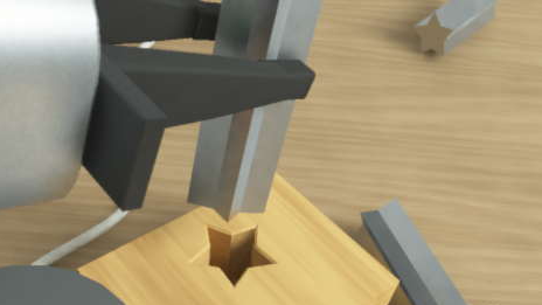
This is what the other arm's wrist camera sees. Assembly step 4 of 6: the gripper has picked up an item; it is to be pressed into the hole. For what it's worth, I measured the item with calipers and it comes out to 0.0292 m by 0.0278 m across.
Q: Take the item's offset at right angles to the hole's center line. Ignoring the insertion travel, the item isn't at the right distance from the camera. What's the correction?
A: Bring it closer to the camera.
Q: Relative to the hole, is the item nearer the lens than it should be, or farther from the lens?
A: Farther
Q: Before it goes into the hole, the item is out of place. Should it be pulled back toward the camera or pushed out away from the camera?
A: Pulled back
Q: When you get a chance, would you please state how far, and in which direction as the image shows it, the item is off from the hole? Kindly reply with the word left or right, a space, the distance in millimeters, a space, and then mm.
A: left 5 mm
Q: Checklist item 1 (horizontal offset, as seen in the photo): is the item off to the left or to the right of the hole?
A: Left
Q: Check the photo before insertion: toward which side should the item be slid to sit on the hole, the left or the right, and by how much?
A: The right, 5 mm
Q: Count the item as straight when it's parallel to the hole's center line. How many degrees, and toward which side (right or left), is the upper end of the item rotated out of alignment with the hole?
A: 7° to the right
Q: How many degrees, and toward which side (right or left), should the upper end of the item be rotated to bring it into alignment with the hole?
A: 7° to the left
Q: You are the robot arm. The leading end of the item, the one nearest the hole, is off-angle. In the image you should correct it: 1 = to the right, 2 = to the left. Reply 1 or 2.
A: 1
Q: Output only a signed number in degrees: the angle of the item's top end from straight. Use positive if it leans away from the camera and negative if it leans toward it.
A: 16
